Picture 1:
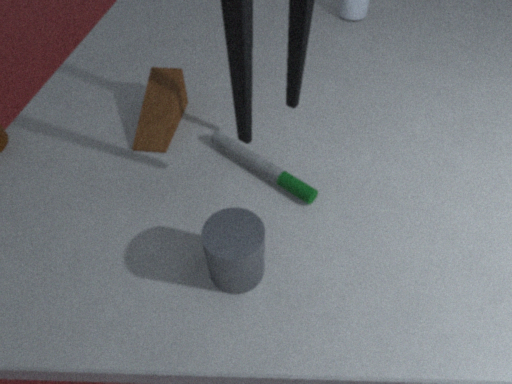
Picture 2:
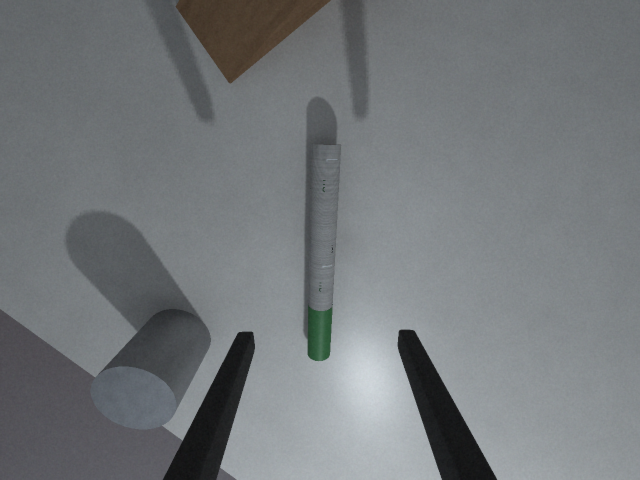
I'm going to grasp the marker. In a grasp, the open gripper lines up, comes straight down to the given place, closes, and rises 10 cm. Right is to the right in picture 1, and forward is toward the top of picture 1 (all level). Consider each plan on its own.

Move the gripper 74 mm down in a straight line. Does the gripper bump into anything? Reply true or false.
true

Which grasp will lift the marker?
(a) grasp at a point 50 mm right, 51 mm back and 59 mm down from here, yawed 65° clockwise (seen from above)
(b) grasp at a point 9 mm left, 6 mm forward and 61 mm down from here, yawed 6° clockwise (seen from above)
(b)

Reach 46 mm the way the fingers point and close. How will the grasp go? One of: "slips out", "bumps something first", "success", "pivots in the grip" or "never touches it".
never touches it
